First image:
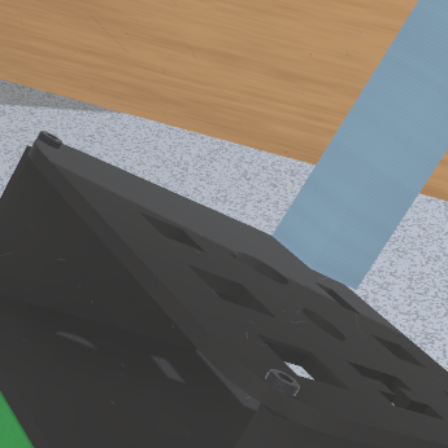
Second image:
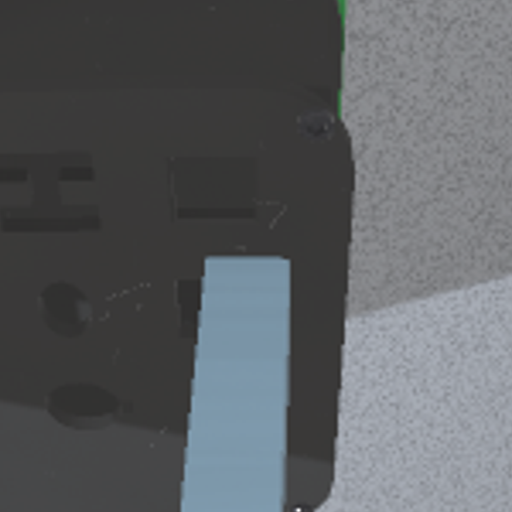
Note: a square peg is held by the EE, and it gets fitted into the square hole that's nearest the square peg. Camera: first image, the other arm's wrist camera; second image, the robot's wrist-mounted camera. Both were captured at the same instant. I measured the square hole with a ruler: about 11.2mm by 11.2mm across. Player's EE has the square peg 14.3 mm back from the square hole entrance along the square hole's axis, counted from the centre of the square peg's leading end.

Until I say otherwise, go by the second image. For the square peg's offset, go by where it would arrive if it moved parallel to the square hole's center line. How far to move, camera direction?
4 mm toward the camera.

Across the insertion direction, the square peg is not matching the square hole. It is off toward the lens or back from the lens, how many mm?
Back from the lens, 4 mm.

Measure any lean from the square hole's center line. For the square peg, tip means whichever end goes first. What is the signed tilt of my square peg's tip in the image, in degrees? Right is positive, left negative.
2°

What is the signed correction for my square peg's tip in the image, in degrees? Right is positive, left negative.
-2°

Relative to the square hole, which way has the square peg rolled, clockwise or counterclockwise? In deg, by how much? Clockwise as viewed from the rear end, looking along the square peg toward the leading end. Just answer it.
Counterclockwise, 2°
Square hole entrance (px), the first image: (304, 362)
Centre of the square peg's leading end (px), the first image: (314, 263)
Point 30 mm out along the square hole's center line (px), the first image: (405, 196)
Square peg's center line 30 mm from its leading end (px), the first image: (423, 90)
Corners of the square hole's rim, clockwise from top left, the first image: (260, 336), (309, 352), (347, 388), (297, 373)
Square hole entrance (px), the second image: (213, 191)
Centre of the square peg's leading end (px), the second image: (249, 287)
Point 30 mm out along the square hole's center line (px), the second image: (205, 356)
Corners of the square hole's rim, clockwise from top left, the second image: (170, 160), (253, 159), (254, 221), (174, 221)
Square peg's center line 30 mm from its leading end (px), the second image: (236, 475)
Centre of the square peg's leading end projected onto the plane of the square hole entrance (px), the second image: (250, 214)
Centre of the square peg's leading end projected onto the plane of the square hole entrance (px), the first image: (267, 341)

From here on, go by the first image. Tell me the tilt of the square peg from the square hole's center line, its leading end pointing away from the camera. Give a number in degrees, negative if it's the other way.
-1
